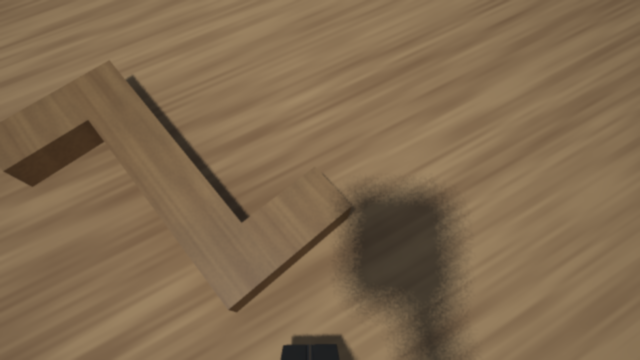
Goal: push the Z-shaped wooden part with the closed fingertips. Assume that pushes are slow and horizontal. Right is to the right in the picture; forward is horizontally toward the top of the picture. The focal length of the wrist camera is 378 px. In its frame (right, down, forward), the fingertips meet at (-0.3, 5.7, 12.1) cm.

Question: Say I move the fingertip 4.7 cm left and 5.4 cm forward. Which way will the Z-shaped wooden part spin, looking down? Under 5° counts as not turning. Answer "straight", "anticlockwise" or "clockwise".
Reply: straight
